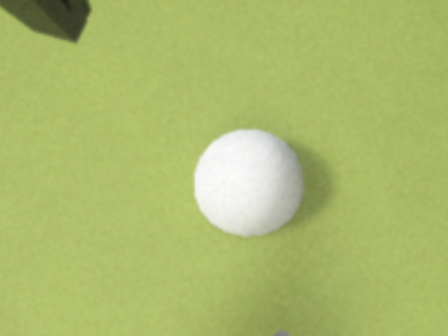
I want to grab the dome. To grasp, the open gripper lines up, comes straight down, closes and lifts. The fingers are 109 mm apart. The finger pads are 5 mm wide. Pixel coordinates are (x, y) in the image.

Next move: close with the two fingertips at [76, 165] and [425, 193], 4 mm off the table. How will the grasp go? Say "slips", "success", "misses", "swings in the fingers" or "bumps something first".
success
